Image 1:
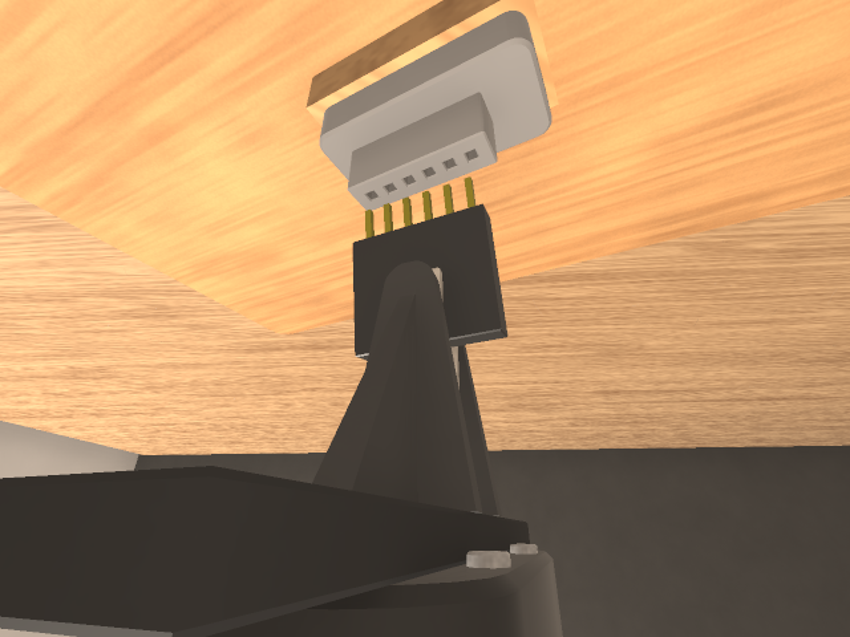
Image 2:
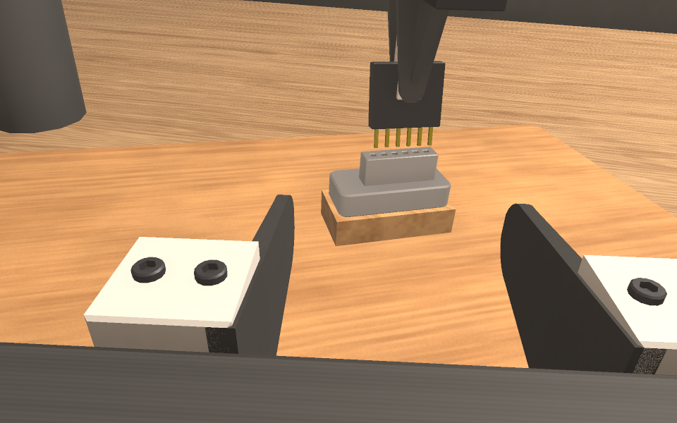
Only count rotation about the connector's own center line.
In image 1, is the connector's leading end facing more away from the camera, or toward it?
Away

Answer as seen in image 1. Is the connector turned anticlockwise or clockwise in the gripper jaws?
Anticlockwise

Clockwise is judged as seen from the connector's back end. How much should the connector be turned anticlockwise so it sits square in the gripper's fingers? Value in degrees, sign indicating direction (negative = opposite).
-4

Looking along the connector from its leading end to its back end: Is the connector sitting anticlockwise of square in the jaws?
No

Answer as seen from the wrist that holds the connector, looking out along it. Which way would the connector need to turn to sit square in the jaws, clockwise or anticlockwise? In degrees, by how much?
4° clockwise
